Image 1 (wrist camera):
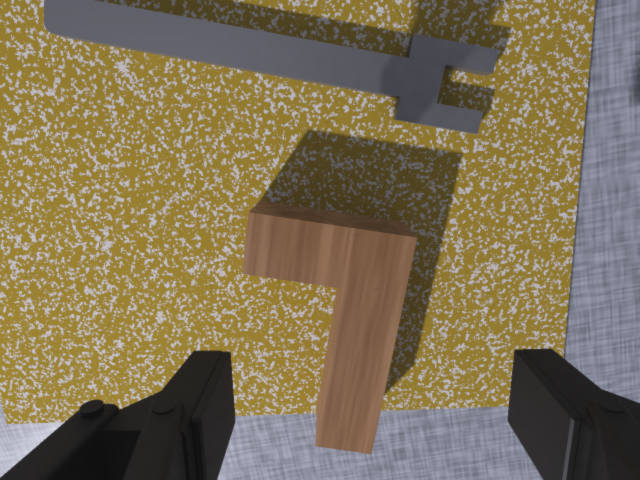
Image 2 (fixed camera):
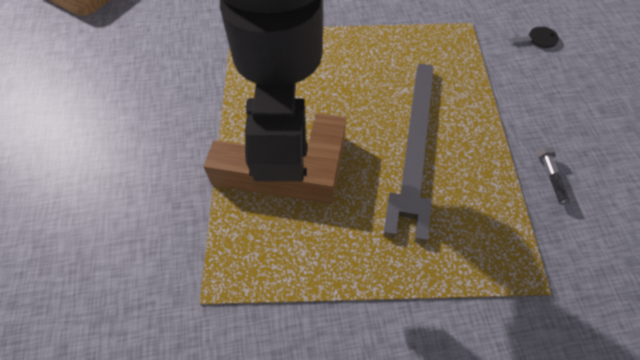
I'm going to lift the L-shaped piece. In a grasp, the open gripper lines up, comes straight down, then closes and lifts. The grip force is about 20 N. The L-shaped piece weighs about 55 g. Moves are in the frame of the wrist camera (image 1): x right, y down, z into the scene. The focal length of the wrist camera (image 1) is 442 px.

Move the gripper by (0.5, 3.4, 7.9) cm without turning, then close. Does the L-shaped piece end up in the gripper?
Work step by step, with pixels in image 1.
Open fingertips: (278, 404) and (445, 403)
Their height above the table: 1.2 cm
Way in: clear.
The fingers overlap it by 1.6 cm from their tips.
Width at the pads: 2.5 cm
Once gripped, the pads press on it head-on.
Weight: about 55 g
Center of mass: (343, 307), 4.8 cm horizontally from the middle of where it's gripped
The pads can hold that.
Answer: Yes
